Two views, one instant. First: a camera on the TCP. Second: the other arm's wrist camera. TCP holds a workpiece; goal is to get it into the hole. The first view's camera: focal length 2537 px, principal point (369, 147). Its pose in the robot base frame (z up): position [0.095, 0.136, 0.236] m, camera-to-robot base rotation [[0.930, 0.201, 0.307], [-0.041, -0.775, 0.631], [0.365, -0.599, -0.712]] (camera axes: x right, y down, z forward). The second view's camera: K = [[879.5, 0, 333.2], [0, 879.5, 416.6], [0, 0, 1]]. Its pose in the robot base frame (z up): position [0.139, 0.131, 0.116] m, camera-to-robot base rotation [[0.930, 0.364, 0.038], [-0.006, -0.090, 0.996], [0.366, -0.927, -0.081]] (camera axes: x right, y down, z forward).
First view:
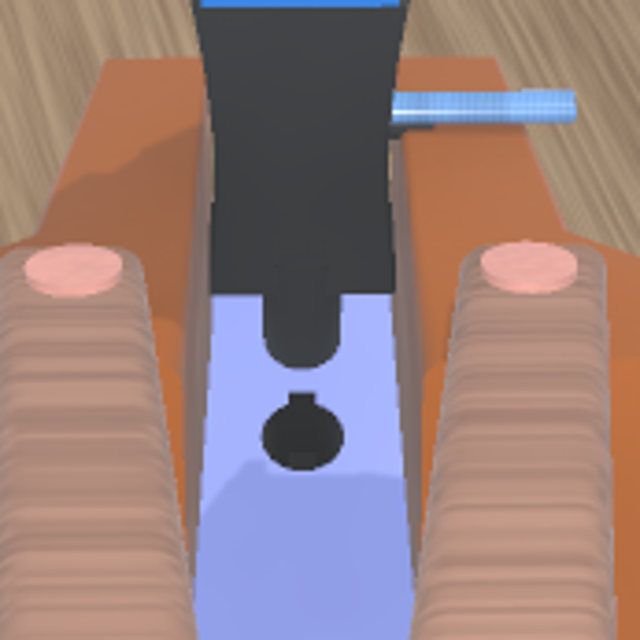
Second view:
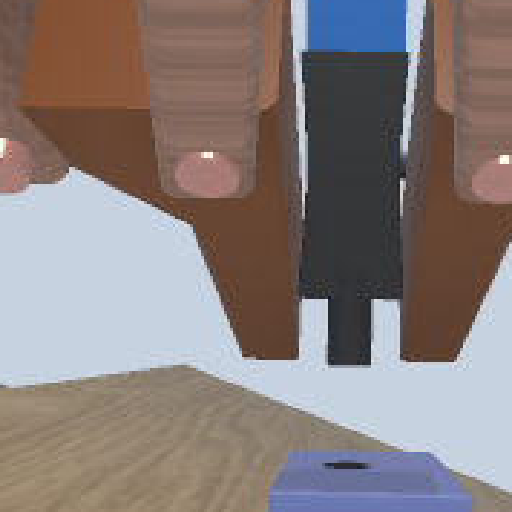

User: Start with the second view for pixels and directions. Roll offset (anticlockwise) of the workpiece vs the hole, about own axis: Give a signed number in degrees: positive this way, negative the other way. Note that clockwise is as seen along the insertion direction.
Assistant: 0.0
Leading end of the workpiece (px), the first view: (302, 340)
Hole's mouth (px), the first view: (302, 436)
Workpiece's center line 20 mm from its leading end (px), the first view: (301, 133)
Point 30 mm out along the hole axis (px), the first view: (301, 142)
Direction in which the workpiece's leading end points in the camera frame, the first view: [-0.02, 0.64, 0.77]
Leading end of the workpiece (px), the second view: (349, 366)
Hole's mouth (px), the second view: (347, 465)
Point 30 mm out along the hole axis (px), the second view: (352, 186)
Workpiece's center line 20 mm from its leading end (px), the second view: (352, 178)
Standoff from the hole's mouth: 1.08 cm
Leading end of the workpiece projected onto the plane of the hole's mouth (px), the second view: (347, 465)
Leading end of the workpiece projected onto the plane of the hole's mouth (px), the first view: (302, 436)
